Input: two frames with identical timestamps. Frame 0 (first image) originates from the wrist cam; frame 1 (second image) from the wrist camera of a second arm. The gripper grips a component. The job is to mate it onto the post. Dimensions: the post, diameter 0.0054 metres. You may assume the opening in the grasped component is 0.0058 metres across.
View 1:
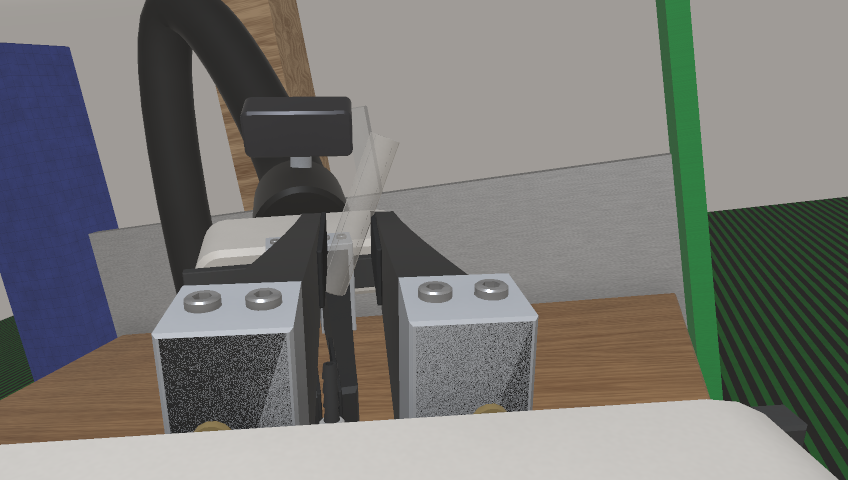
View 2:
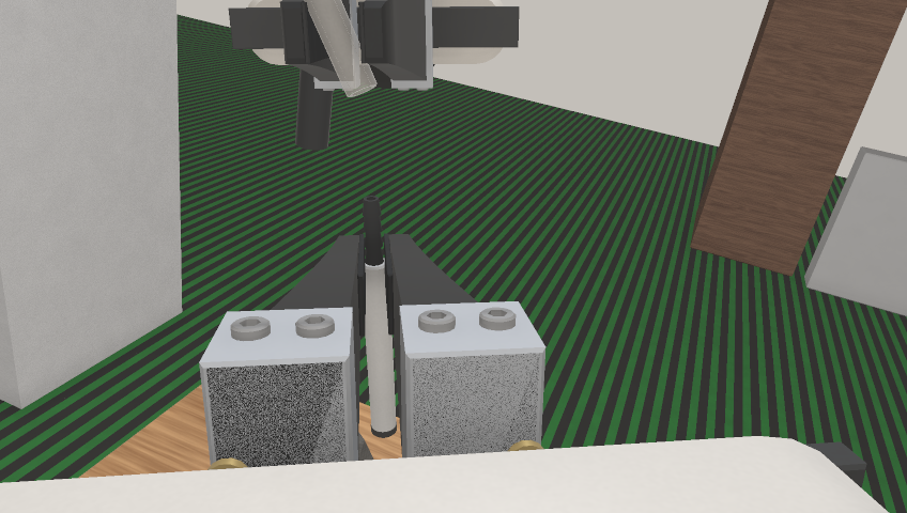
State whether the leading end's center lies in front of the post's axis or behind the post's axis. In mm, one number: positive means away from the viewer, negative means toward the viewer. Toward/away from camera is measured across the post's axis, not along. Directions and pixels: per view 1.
-10.6
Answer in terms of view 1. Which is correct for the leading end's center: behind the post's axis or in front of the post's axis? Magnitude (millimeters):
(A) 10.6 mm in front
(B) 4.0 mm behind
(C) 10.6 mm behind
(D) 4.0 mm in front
A
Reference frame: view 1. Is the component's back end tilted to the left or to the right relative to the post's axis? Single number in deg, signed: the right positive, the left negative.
21
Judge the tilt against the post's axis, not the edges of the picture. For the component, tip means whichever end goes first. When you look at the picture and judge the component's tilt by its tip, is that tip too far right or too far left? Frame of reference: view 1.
The tip is too far left.
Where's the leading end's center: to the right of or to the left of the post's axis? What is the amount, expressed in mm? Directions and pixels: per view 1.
1.5 mm right
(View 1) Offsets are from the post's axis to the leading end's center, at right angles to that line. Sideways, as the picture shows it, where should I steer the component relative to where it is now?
Further left
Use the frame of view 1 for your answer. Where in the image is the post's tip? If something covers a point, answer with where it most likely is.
(329, 363)
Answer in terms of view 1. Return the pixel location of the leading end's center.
(330, 289)
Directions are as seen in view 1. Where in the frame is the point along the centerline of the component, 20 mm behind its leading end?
(352, 229)
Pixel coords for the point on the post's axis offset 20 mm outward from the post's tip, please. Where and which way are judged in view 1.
(326, 305)
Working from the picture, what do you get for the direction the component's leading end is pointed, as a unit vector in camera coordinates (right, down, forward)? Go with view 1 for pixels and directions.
[-0.35, 0.93, 0.15]
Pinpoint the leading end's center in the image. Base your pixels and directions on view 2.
(362, 90)
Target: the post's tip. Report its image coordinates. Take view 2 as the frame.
(371, 198)
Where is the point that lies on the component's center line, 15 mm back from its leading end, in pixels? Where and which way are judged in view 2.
(339, 38)
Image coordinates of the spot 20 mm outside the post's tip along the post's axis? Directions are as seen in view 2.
(367, 129)
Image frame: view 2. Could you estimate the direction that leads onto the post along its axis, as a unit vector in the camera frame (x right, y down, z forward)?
[0.00, 0.90, 0.44]
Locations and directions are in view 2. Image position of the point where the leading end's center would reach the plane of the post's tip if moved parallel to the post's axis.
(368, 185)
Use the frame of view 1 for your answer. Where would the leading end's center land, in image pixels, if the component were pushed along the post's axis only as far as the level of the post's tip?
(334, 375)
